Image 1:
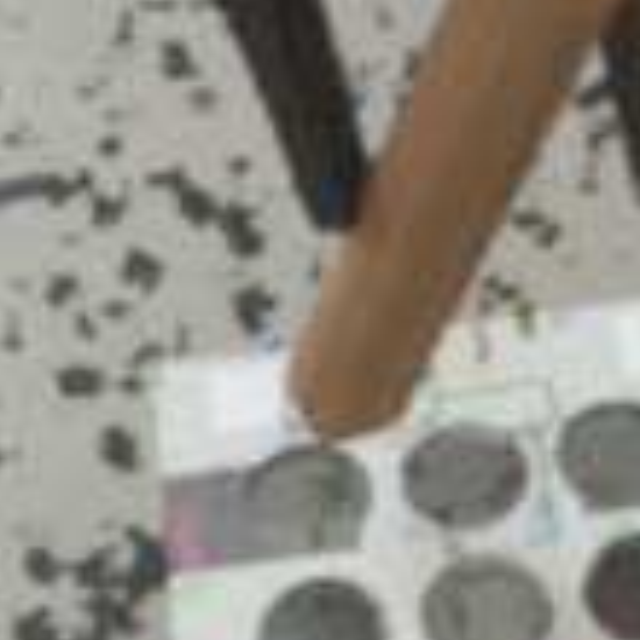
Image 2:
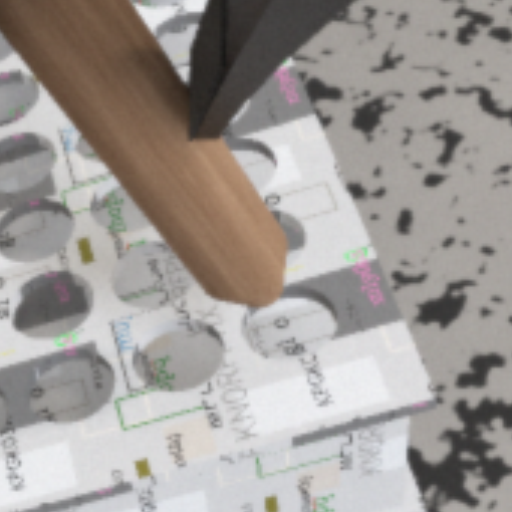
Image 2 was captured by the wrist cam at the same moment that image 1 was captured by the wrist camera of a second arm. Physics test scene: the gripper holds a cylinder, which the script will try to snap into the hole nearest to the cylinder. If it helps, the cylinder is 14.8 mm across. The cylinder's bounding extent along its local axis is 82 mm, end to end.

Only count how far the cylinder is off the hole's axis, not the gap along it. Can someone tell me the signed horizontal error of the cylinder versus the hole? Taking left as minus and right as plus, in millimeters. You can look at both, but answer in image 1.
+4.1 mm
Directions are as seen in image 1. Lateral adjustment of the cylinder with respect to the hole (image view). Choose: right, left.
Left
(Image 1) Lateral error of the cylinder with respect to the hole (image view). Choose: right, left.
Right
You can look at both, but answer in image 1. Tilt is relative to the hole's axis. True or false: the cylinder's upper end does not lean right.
false
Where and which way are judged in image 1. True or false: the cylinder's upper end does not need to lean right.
true
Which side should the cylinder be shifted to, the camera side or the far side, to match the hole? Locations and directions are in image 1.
The camera side, 2.1 mm.
